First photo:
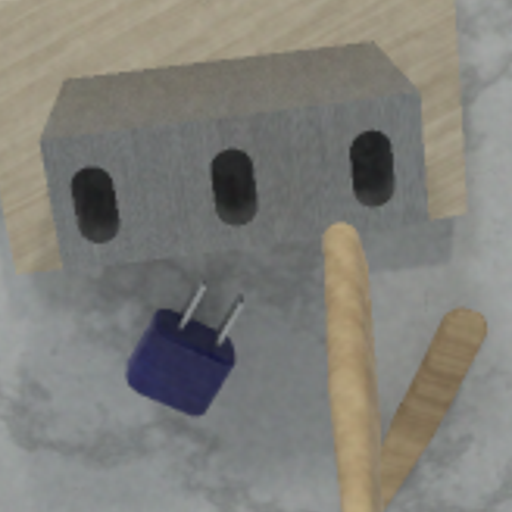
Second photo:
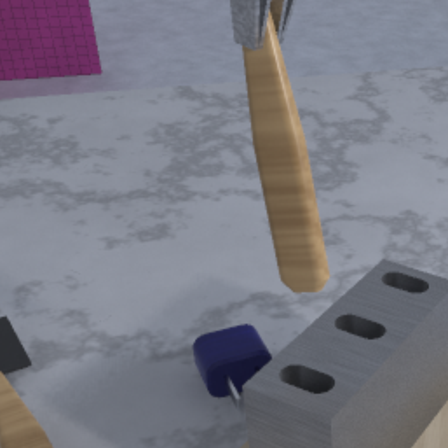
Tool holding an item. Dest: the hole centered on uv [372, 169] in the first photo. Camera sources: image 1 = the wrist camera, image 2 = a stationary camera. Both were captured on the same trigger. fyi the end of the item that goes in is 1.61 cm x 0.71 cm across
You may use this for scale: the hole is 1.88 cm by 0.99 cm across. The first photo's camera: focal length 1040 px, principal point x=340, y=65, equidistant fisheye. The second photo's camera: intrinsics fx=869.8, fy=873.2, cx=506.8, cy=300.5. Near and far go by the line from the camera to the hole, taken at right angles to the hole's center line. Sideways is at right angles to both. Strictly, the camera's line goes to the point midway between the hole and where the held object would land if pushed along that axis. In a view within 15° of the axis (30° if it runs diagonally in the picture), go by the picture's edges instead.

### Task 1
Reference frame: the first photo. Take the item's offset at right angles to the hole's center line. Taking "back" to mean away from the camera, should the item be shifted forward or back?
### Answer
forward
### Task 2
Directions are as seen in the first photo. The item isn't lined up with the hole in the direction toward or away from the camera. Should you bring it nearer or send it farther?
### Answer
Nearer
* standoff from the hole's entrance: 25.2 mm
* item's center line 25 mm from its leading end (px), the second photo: x=292, y=212
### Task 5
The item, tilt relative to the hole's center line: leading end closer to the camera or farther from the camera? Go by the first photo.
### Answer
closer
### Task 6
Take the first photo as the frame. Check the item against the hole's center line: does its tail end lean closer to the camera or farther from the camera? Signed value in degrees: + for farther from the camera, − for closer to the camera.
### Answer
+12
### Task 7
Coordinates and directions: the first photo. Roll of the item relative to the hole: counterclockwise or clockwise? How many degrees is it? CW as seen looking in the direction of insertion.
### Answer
10° counterclockwise
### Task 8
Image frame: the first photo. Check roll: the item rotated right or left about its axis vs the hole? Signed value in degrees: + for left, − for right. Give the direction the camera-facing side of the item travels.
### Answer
+10
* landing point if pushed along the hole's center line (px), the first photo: x=327, y=199
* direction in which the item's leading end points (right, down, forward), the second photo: [0.10, 0.93, 0.35]
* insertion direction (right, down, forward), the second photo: [-0.09, 0.82, 0.56]
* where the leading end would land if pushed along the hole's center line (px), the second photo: x=310, y=354
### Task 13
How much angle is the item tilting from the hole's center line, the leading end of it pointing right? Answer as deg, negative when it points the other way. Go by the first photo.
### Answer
+13
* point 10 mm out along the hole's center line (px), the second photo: x=305, y=353
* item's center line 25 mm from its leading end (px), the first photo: x=350, y=323
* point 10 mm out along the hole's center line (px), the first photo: x=380, y=183
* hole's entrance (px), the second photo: x=306, y=378
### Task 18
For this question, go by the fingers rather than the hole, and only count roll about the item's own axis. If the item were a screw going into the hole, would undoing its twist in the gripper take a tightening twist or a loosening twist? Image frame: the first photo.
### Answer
It would take a tightening twist of 10 degrees.
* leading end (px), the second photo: x=307, y=290
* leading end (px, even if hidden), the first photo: x=345, y=241
